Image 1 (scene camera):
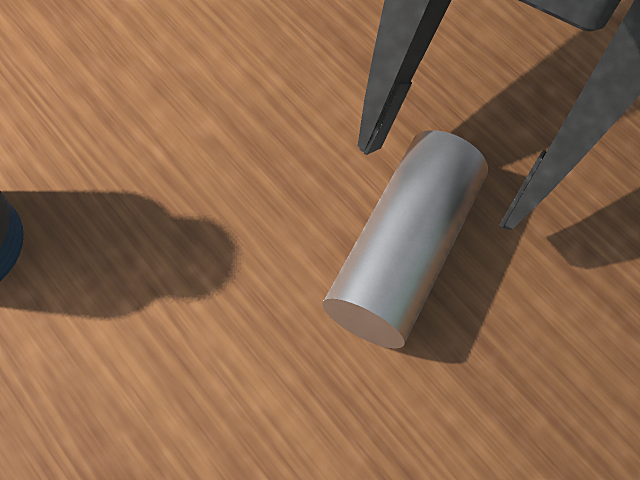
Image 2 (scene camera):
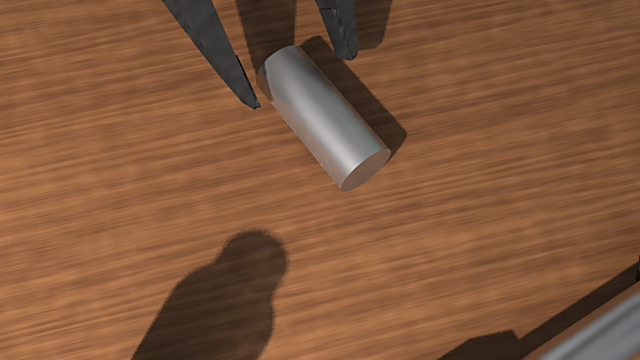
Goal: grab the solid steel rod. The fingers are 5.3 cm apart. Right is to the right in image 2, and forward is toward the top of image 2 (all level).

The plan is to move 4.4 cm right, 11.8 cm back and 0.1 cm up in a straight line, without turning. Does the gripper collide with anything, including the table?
Yes.
